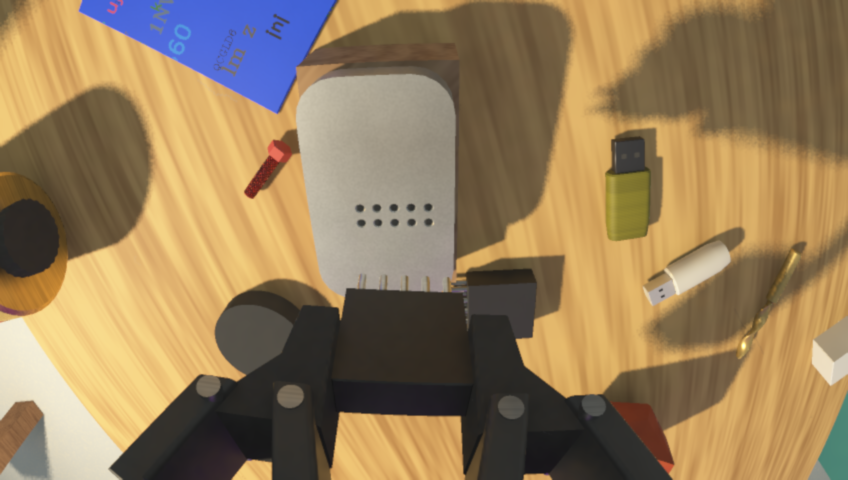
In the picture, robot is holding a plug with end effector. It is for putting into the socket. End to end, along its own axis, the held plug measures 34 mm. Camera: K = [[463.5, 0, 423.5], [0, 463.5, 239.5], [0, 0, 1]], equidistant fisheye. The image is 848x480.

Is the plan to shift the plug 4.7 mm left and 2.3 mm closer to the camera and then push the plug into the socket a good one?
Not yet. Turn the plug 5° counterclockwise, as seen from its rear end. Then make that move, and push it straight in.
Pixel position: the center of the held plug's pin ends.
[404, 286]
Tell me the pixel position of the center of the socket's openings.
[394, 215]
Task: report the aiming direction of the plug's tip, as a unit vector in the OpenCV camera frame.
[-0.02, -0.57, 0.82]
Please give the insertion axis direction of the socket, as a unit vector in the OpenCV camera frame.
[0.01, -0.53, 0.84]
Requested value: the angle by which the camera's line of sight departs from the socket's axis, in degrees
30°
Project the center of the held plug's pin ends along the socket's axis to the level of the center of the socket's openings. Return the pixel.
[409, 224]
